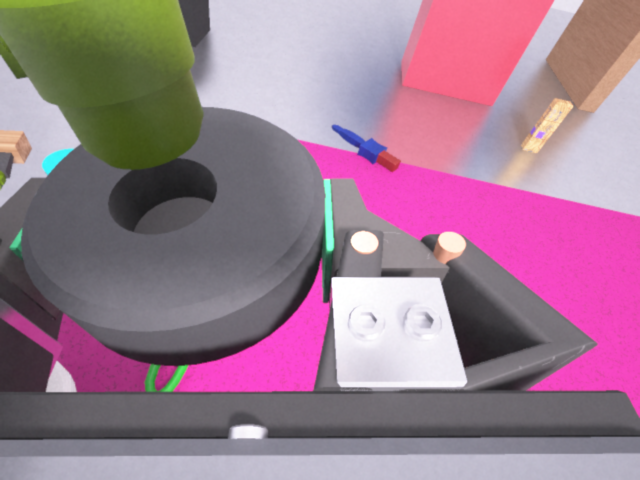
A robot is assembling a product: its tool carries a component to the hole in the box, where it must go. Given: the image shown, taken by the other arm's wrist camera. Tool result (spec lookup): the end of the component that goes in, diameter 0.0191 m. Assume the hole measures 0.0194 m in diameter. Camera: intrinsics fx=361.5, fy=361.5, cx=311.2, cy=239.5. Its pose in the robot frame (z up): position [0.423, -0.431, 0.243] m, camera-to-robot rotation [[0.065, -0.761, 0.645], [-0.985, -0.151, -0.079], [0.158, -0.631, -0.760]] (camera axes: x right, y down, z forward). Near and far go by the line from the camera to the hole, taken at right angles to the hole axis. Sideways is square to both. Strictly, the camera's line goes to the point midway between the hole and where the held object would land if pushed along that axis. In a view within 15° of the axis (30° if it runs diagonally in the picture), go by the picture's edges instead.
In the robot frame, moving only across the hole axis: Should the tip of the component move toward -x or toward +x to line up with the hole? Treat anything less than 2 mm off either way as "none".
-x
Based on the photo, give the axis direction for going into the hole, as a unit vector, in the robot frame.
[0.06, -0.13, -0.99]
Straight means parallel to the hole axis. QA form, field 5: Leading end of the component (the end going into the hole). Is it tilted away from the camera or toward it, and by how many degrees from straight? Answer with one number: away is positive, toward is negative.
-8°
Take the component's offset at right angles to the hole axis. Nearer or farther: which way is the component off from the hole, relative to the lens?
Farther
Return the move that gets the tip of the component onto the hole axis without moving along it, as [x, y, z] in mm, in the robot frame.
[-2.5, 0.2, -0.2]
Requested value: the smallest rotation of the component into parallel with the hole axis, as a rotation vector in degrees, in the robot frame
[6, -5, 1]
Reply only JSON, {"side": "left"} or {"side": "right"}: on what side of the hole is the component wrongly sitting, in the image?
{"side": "right"}
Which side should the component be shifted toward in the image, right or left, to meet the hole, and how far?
Left, 1.5 mm
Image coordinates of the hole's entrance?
[163, 192]
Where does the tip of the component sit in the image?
[151, 140]
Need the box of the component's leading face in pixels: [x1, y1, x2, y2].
[101, 116, 199, 169]
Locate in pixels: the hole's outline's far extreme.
[150, 161]
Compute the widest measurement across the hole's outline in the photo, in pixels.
111 px
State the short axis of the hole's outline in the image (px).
73 px
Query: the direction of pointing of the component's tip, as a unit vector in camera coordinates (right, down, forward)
[0.07, 0.67, 0.74]
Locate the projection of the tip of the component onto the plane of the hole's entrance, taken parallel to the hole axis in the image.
[169, 183]
